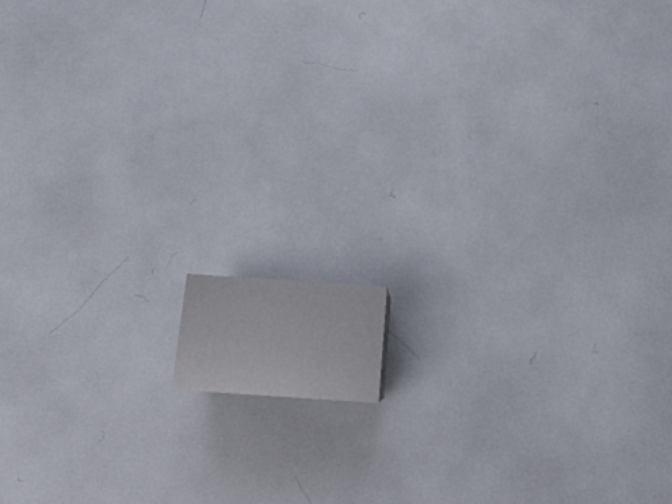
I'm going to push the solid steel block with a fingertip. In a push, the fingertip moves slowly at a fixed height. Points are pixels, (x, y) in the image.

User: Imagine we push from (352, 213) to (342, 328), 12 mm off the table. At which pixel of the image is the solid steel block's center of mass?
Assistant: (291, 339)

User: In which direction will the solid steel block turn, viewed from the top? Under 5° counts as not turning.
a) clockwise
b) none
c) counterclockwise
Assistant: a
